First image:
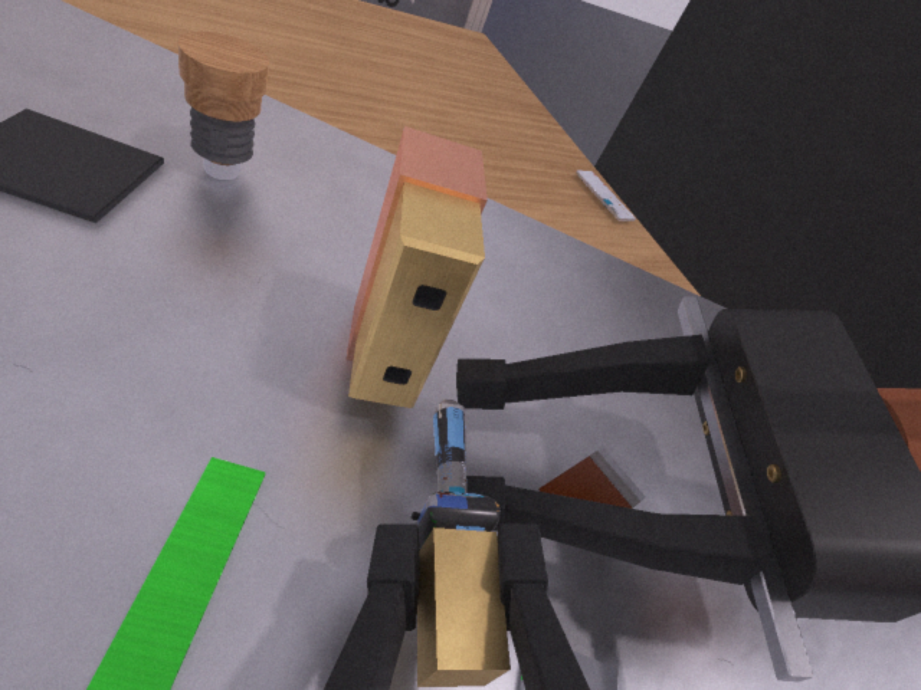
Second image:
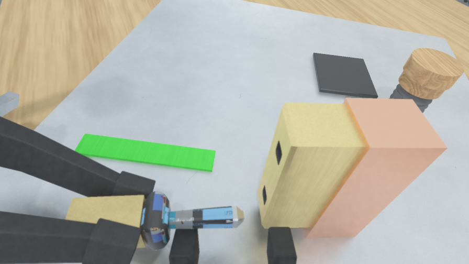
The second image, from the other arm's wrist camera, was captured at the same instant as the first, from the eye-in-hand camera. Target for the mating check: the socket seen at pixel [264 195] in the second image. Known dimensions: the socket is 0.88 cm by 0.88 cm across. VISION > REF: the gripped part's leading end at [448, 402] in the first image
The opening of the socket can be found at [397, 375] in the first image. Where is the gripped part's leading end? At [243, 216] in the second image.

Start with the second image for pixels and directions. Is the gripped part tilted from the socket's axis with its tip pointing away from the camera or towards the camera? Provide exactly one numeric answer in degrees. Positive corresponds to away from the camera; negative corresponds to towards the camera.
+1
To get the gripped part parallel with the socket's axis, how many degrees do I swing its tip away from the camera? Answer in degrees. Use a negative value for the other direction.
-1
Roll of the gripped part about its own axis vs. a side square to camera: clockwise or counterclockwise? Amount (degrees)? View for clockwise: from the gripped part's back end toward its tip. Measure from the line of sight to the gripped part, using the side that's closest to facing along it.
27° counterclockwise
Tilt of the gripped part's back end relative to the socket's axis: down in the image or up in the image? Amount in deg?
2° down
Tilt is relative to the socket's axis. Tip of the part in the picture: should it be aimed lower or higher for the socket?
lower
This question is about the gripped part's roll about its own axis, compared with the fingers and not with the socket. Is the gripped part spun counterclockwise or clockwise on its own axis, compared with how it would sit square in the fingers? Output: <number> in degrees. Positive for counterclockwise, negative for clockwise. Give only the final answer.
-17
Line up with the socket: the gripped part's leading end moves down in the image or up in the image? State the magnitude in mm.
10.2 mm up
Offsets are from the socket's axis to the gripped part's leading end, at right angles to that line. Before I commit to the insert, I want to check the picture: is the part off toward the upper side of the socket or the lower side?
It's off toward the lower side in the picture.
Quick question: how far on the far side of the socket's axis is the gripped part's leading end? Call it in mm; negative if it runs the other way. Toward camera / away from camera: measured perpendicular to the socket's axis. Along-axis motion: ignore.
-14.1
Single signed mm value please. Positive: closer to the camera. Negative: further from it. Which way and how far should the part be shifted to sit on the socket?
-14.1
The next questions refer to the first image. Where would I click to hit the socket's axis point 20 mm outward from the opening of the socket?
[394, 424]
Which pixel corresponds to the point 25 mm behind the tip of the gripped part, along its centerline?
[451, 472]
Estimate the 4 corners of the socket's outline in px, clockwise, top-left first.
[387, 365], [413, 370], [406, 385], [381, 381]
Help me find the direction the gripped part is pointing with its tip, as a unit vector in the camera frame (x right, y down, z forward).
[-0.06, -0.74, 0.67]
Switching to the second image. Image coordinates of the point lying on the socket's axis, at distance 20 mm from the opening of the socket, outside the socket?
[227, 195]
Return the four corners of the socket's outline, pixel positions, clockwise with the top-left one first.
[264, 183], [267, 198], [264, 206], [262, 192]
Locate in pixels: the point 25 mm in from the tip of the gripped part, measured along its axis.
[190, 219]
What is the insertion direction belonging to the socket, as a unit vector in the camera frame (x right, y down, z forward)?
[0.99, 0.01, 0.11]
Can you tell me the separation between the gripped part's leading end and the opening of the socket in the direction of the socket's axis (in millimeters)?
13.7
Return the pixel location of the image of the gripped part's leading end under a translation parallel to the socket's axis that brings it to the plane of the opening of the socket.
[271, 215]
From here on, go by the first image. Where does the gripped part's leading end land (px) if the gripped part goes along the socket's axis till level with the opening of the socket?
[447, 370]
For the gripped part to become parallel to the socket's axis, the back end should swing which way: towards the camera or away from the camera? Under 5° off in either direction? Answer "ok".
ok
